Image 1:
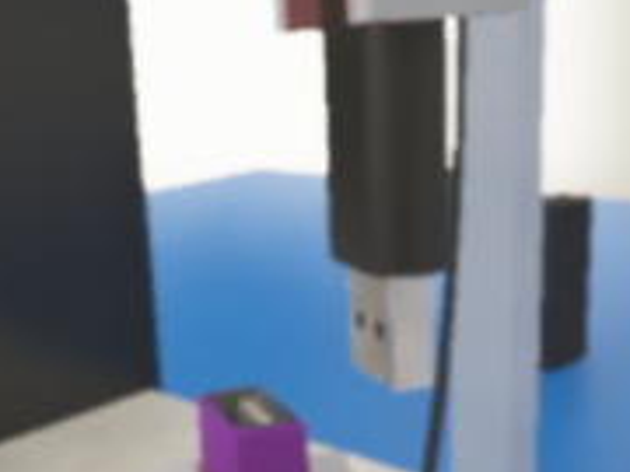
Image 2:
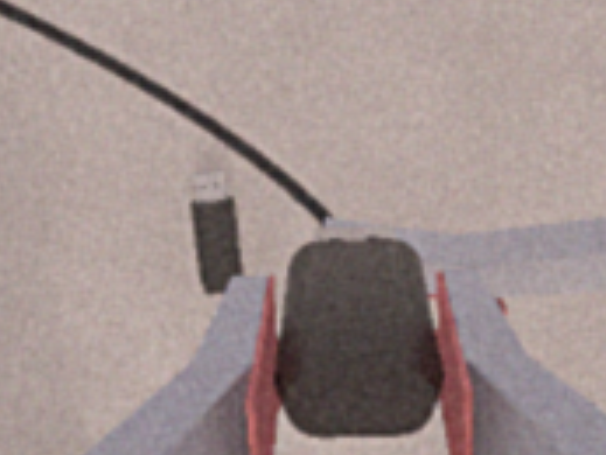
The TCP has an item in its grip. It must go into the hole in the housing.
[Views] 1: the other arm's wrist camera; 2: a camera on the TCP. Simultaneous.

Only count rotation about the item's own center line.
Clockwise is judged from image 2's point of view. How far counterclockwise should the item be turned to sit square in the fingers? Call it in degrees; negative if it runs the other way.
0.0
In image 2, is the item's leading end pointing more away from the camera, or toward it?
away
